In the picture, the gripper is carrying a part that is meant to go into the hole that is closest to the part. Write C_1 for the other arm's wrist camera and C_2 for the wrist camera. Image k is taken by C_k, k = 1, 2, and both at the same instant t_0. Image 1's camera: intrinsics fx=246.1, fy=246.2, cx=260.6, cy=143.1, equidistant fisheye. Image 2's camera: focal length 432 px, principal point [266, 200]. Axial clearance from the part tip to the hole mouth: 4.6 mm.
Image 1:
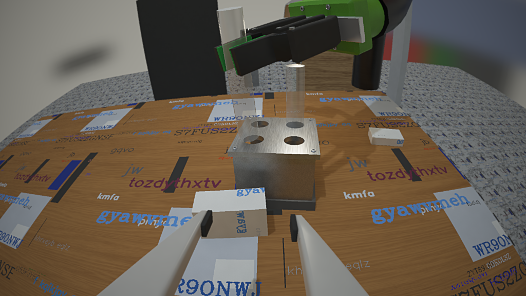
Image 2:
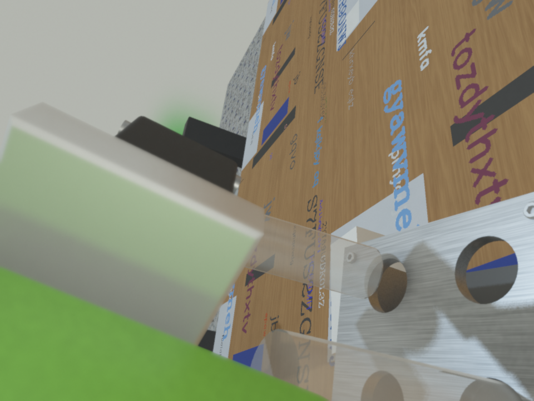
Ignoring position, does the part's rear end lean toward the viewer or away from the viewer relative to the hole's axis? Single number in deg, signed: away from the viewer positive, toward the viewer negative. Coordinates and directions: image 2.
11

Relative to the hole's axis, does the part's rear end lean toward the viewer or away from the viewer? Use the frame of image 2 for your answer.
away

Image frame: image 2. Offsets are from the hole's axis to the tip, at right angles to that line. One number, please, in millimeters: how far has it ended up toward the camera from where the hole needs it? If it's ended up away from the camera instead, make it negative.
-4 mm

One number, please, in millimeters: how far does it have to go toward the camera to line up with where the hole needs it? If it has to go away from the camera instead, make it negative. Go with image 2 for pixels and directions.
+4 mm

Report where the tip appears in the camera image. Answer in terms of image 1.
[249, 136]

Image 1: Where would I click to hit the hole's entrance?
[253, 139]

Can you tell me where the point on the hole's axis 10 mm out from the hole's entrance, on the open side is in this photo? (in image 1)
[253, 129]

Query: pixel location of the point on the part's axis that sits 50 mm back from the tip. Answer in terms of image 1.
[241, 86]

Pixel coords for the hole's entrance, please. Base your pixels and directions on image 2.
[386, 285]

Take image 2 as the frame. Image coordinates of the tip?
[370, 273]

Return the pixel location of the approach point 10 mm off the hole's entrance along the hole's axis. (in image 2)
[364, 278]

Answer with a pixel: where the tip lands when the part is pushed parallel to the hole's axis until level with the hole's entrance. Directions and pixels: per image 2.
[379, 276]

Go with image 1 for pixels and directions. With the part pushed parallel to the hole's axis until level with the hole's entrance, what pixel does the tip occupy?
[249, 140]

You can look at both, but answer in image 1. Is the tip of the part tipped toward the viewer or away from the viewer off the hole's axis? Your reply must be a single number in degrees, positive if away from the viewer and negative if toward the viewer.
11

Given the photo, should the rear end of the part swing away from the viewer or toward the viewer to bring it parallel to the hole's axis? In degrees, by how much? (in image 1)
away, 11°
